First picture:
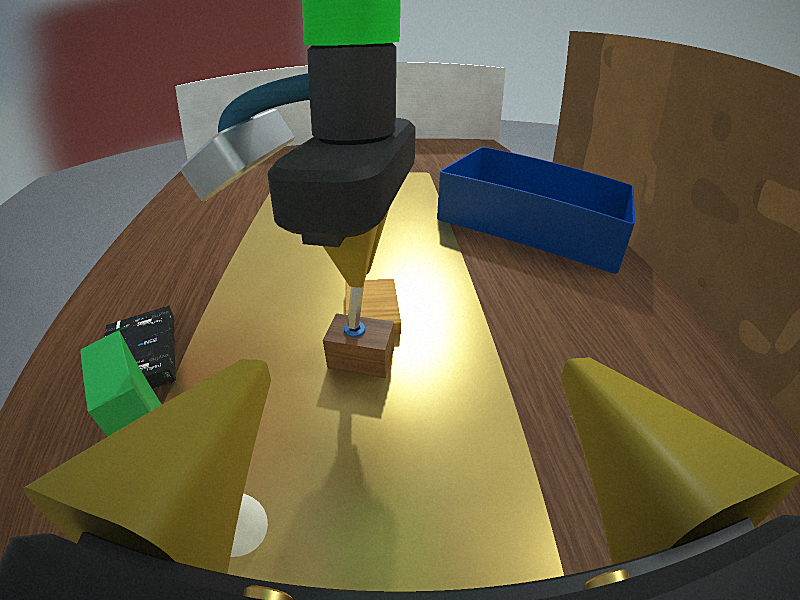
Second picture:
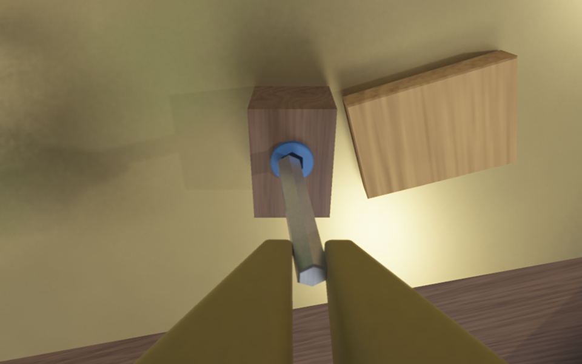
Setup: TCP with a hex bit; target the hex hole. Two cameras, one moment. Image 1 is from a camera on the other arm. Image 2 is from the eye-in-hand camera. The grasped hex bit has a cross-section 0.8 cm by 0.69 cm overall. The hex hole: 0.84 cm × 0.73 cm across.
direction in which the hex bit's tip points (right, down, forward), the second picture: [-0.13, -0.60, 0.79]
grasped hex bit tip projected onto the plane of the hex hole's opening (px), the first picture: [353, 328]
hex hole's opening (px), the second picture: [292, 163]
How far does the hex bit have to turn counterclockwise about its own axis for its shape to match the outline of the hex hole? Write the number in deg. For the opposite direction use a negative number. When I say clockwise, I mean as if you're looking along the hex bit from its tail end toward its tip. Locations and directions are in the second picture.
0
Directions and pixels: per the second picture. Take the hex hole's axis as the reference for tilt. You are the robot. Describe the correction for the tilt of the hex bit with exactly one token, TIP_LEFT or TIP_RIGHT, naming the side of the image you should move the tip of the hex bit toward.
TIP_RIGHT
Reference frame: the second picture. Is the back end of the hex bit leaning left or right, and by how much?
Right, 7°
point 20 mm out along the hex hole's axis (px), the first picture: [352, 303]
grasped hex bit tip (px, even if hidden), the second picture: [288, 164]
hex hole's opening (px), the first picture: [354, 327]
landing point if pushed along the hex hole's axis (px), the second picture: [288, 161]
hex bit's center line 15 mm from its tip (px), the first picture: [355, 307]
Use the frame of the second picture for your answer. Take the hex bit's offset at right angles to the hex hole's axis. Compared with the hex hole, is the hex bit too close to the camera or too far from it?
Too close
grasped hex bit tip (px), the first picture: [352, 326]
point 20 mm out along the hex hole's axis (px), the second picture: [292, 195]
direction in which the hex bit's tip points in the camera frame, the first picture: [-0.16, 0.84, 0.52]
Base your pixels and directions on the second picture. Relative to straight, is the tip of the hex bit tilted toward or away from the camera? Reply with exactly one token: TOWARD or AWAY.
TOWARD
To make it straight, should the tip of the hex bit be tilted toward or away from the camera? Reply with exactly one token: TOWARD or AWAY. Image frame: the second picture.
AWAY
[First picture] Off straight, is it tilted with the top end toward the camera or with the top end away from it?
Top away
